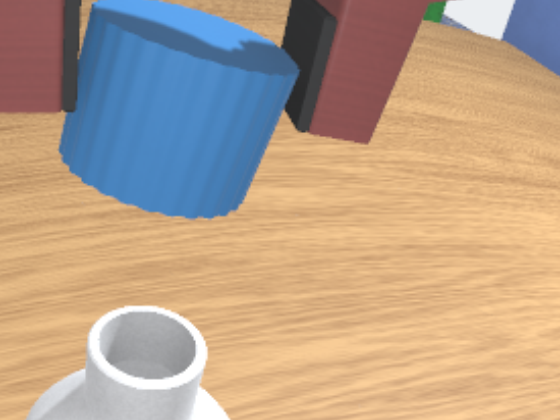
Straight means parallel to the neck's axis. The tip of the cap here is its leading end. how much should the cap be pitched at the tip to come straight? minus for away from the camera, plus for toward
-2°
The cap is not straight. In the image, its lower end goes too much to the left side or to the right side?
left
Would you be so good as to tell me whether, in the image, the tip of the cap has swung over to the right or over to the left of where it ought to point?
It has swung 9° over to the left.
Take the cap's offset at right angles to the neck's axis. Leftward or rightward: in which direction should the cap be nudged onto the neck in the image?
Rightward
